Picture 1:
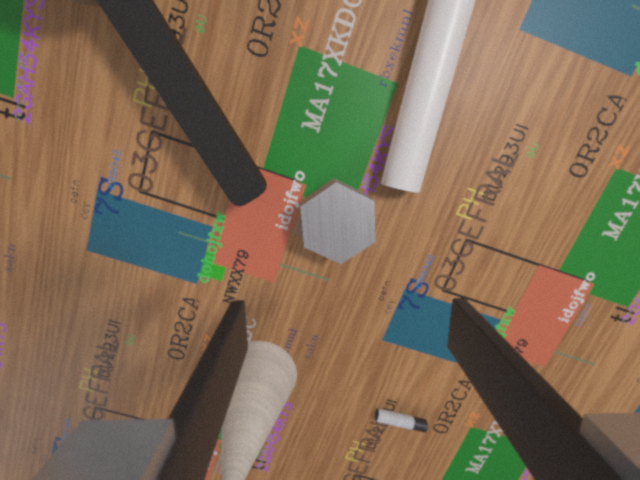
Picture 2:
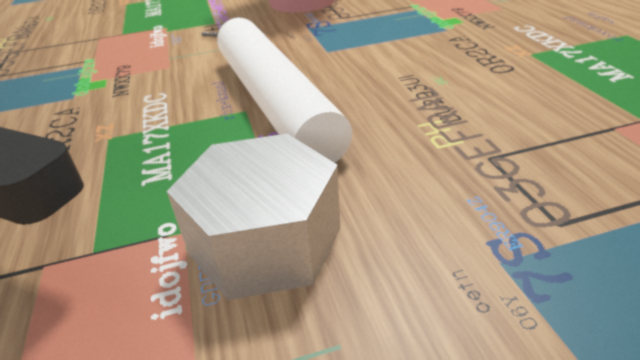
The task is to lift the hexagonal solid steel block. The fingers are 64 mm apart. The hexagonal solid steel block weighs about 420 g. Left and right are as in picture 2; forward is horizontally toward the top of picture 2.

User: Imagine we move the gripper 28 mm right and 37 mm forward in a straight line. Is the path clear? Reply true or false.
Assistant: true
